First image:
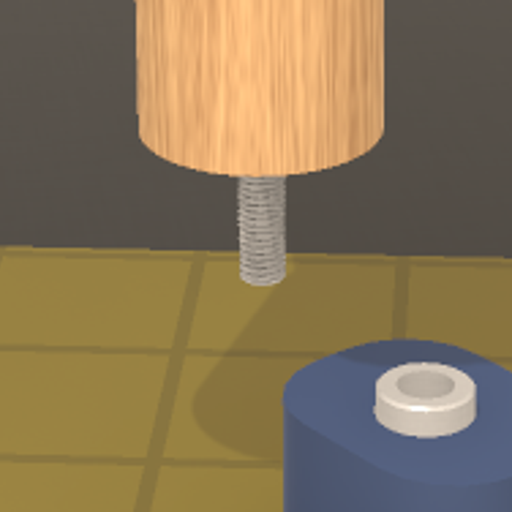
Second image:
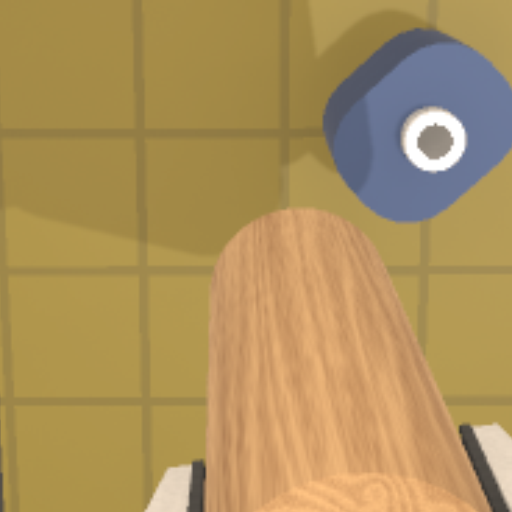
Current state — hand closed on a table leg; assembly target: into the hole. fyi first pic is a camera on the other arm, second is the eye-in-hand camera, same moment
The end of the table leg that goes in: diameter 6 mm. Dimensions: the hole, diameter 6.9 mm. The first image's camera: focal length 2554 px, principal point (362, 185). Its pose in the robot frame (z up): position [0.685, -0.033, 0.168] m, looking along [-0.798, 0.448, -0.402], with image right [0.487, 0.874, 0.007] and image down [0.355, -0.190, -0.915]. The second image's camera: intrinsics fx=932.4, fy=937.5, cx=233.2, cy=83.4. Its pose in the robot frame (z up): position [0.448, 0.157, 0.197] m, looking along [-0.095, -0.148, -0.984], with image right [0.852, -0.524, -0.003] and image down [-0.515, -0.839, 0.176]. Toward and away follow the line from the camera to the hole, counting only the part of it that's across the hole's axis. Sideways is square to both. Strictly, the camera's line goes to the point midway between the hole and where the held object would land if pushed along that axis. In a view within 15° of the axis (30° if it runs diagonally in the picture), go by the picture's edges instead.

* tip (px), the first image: (262, 275)

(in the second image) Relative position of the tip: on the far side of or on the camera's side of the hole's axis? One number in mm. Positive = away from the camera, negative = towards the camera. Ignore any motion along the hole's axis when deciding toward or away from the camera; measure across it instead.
8

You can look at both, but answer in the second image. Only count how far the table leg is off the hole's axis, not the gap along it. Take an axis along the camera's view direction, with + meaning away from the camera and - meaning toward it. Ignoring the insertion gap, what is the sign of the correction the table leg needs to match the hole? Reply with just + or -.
-
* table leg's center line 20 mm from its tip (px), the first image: (261, 130)
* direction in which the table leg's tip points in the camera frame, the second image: [-0.01, -0.17, 0.98]
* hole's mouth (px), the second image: (435, 141)
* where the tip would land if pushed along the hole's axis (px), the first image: (262, 280)
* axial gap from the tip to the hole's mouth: 1 mm
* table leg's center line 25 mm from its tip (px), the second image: (301, 304)
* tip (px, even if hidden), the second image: (291, 251)
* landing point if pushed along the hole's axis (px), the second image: (290, 250)
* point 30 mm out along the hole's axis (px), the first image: (430, 148)
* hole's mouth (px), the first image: (425, 384)

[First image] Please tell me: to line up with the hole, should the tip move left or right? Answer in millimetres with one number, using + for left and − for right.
-20

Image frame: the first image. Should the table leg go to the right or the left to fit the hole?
It should go to the right.
